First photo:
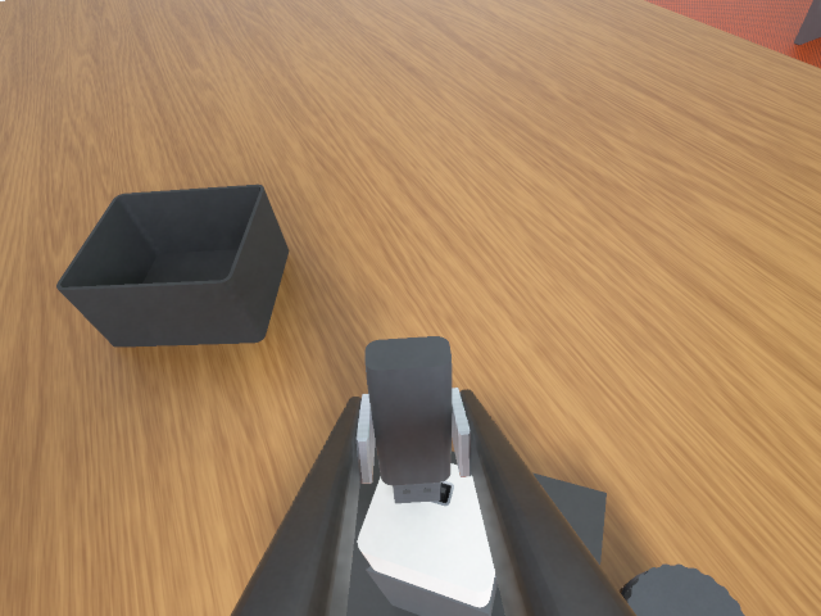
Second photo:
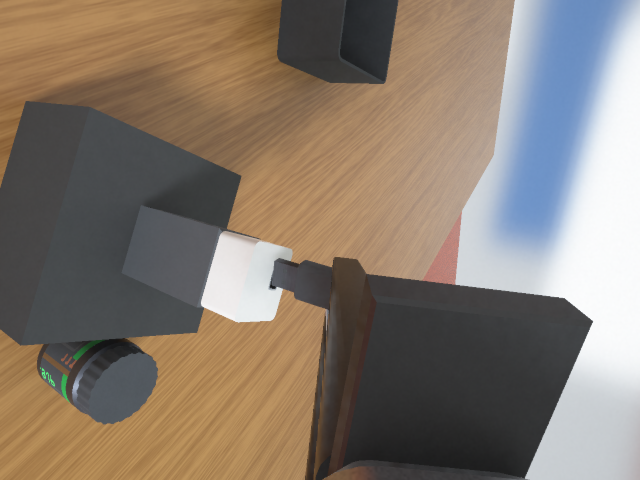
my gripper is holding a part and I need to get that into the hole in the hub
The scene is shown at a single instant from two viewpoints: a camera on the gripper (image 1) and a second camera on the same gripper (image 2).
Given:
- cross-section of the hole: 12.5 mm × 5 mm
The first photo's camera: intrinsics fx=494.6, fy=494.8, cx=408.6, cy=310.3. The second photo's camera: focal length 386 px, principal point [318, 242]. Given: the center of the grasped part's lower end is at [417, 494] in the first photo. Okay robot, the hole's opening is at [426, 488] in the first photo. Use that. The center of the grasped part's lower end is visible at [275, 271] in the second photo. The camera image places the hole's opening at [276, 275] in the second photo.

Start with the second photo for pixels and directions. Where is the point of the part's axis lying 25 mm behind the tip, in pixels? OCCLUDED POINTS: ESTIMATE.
[327, 287]

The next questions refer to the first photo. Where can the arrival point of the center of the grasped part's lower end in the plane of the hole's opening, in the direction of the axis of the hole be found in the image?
[417, 496]

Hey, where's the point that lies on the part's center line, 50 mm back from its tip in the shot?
[408, 361]

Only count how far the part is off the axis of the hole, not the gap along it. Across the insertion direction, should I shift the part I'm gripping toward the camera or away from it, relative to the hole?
I should shift it away from the camera.

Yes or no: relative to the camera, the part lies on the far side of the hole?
No

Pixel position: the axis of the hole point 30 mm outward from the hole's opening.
[416, 439]

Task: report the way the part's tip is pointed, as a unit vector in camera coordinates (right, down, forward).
[0.04, 0.77, 0.64]

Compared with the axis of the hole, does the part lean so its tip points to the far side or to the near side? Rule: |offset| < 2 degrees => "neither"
near side

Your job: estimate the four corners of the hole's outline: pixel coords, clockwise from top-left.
[407, 472], [452, 485], [446, 504], [401, 490]

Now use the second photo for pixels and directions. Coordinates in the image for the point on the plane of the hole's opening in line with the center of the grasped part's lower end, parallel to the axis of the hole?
[273, 270]

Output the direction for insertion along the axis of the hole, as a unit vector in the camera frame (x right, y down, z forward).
[-0.84, -0.23, 0.50]

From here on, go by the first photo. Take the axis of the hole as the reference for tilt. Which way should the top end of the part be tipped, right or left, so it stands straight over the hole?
It should be tipped left.

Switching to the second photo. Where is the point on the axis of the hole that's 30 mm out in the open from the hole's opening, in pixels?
[333, 294]

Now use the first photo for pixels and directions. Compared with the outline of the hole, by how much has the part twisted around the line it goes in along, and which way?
Anticlockwise, 22.1°.

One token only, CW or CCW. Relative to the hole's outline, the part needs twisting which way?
CW

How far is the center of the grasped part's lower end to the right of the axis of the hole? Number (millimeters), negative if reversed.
-2.9

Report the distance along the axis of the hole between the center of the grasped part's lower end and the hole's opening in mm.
0.9 mm

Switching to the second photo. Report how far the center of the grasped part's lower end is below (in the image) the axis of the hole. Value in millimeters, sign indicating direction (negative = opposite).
-1.5

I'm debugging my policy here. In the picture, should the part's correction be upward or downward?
Downward
